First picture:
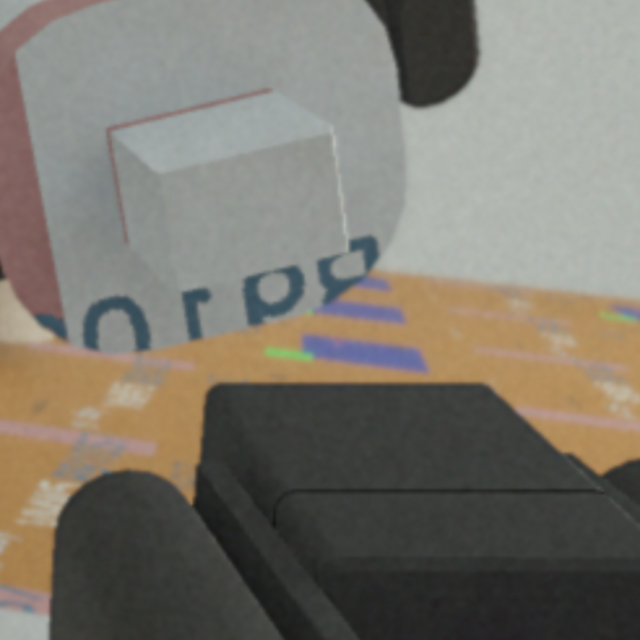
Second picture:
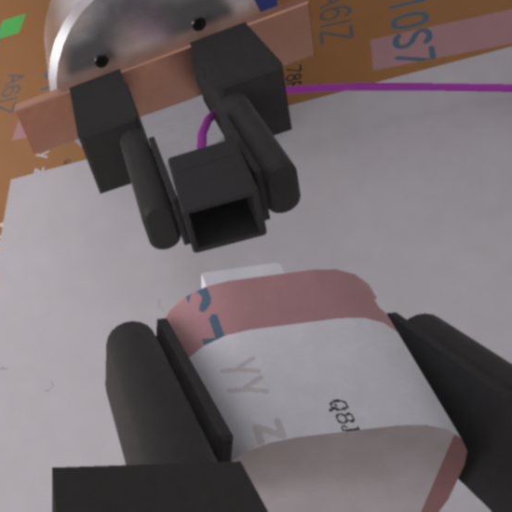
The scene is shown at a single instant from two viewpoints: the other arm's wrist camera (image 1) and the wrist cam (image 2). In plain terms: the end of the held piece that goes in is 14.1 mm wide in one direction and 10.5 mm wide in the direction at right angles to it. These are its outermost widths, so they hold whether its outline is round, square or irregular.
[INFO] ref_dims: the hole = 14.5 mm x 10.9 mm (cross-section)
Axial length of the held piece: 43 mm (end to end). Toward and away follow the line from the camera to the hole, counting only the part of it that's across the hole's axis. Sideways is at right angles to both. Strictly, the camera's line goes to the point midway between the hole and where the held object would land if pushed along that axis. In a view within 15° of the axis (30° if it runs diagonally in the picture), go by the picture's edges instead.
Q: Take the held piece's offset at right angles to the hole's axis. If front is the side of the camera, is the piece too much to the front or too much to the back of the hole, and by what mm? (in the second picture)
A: Too much to the front, 9.0 mm.

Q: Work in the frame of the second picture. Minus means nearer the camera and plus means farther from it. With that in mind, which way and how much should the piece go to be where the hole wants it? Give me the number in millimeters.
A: +9.0 mm

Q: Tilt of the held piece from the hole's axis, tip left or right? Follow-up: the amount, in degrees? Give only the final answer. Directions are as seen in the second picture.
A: Left, 4°

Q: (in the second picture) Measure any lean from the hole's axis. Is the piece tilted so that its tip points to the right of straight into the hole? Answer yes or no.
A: no

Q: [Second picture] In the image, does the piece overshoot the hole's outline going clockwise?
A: Yes.

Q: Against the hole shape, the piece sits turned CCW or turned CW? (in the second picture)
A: CW

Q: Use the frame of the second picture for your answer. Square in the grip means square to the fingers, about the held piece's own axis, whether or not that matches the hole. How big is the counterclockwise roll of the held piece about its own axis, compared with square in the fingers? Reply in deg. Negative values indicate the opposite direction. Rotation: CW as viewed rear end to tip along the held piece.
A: 8

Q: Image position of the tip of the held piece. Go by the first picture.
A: (254, 213)

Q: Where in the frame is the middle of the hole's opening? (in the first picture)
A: (337, 483)

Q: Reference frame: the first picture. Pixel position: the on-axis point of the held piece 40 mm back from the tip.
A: (118, 102)

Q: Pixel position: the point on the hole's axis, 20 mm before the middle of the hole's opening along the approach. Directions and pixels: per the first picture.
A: (252, 368)

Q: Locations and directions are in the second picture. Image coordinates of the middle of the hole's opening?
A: (224, 223)

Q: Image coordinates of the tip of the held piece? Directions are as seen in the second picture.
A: (237, 287)

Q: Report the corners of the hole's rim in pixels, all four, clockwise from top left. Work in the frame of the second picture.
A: (189, 214), (252, 196), (260, 232), (199, 248)

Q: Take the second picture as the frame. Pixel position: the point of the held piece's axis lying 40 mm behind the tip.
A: (322, 479)

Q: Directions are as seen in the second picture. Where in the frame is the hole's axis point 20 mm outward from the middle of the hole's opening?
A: (244, 280)

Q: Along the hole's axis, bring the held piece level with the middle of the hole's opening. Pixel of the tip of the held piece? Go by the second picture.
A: (207, 196)

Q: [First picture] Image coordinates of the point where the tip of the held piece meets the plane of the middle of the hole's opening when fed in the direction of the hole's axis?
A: (388, 351)
